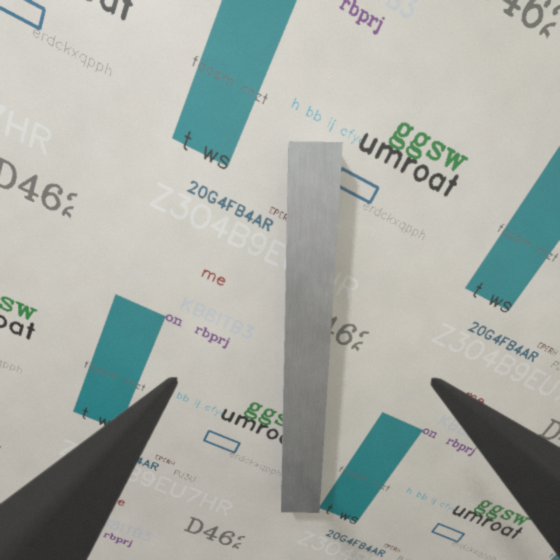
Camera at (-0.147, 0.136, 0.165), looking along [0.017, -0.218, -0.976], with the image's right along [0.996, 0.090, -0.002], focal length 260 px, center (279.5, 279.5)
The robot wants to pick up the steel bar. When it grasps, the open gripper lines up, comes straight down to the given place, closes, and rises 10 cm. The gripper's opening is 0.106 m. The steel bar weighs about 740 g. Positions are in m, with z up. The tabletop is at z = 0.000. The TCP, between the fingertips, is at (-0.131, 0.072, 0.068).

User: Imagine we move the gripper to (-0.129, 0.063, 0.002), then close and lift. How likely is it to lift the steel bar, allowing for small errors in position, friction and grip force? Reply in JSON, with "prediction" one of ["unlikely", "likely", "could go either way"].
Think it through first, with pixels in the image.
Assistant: Open fingertips: (218, 335) and (376, 335)
Their height above the table: 0.002 m
Way in: clear.
The fingers overlap it by 0.010 m from their tips.
Width at the pads: 0.028 m
Once gripped, the pads press on it head-on.
Weight: about 740 g
Center of mass: (305, 353), 0.011 m horizontally from the middle of where it's gripped
The pads can hold that.
Answer: {"prediction": "likely"}

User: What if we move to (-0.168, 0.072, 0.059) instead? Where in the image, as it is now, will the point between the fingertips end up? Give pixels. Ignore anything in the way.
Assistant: (222, 362)

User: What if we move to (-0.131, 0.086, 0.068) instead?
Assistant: (308, 352)
